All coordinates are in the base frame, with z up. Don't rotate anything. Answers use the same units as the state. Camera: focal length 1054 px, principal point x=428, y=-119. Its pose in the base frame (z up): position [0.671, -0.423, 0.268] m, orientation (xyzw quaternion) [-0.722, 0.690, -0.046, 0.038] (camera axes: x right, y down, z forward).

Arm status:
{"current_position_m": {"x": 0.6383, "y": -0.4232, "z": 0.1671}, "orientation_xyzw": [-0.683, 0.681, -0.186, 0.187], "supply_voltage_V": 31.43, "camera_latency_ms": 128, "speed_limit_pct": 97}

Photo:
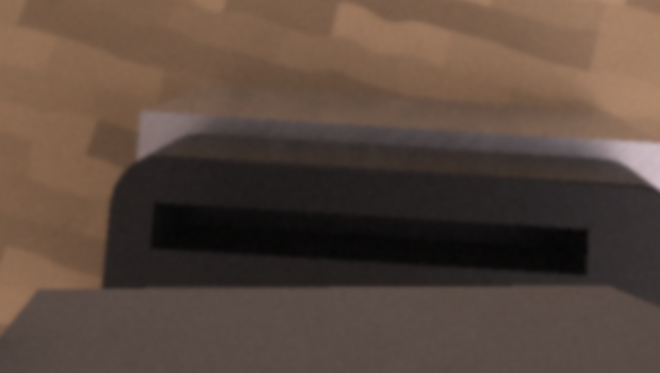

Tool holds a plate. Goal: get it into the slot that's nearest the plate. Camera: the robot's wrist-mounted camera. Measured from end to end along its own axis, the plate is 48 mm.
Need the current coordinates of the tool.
{"x": 0.6383, "y": -0.4232, "z": 0.1671}
